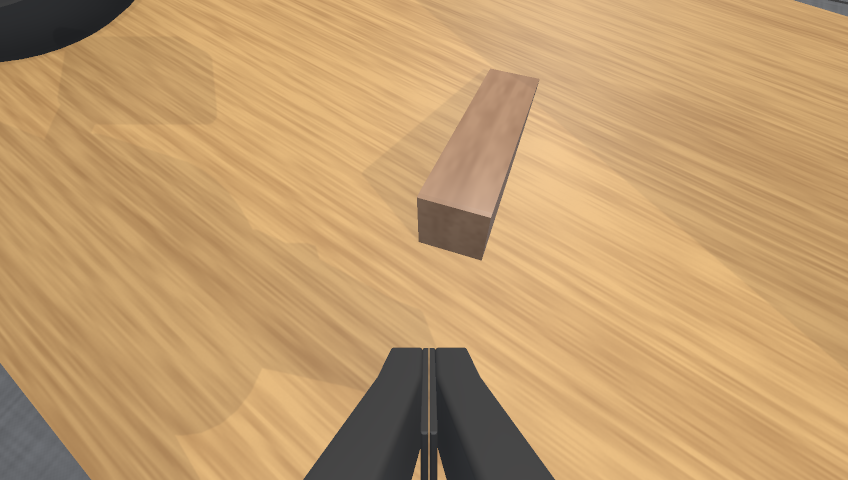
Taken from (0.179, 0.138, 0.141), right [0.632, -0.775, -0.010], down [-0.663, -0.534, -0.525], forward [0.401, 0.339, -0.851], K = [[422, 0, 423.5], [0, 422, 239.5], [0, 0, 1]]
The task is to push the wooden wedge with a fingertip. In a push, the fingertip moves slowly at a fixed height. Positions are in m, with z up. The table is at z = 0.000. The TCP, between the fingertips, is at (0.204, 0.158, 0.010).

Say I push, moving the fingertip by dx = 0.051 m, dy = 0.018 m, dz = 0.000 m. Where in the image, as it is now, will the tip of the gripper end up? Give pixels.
(477, 236)

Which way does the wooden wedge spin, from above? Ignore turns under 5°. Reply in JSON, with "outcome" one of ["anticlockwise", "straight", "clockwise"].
{"outcome": "straight"}
